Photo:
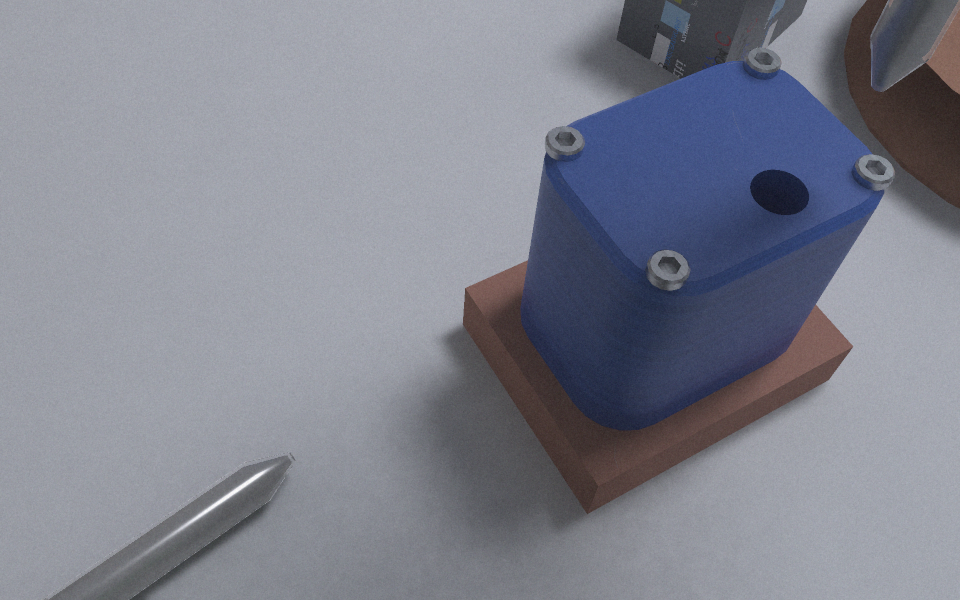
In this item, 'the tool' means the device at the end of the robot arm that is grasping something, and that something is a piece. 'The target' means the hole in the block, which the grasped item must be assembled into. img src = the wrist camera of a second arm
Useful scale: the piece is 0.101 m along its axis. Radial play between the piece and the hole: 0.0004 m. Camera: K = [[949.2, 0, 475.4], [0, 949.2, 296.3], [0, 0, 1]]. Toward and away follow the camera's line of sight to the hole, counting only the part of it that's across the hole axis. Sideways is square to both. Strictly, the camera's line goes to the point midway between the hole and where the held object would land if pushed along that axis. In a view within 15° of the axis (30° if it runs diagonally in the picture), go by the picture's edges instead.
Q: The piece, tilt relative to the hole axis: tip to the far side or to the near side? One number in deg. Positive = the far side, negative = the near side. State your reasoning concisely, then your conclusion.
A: Tip at (878, 86)
10 mm back along its center line: (907, 34)
If it were straight, that would be at (906, 35)
The difference has a component of 1.7 px to the far side
At about 4.37 px/mm, that's 1.7 / 4.37 = 0.4 mm
Its top leans asin(0.4 / 10) = 2° that way, so its tip points to the near side
So: -2
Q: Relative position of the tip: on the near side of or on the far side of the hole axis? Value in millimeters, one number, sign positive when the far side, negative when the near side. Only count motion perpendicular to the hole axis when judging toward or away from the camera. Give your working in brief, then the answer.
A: Tip at (878, 86), hole at (779, 191)
Gap along the axis ≈ 18.7 mm
Pushed straight in, it lands at (834, 168)
Its miss has a component of 43.8 px to the far side
Scale that way ≈ 4.31 px/mm
Offset = 43.8 / 4.31 = 10.2 mm
So: 10.2
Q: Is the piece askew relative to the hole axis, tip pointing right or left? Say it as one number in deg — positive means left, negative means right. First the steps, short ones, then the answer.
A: Tip at (878, 86)
10 mm back along its center line: (907, 34)
If it were straight, that would be at (906, 35)
The difference has a component of 0.1 px right
At about 7.23 px/mm, that's 0.1 / 7.23 = 0.0 mm
Its top leans asin(0.0 / 10) = 0° that way
So: 0
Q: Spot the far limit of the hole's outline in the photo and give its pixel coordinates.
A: (789, 173)
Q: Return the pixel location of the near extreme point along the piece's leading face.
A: (876, 90)
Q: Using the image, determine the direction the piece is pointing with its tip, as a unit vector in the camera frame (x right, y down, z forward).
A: [-0.07, 0.58, 0.81]
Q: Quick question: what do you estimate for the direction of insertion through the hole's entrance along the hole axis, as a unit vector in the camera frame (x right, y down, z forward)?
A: [-0.05, 0.55, 0.83]
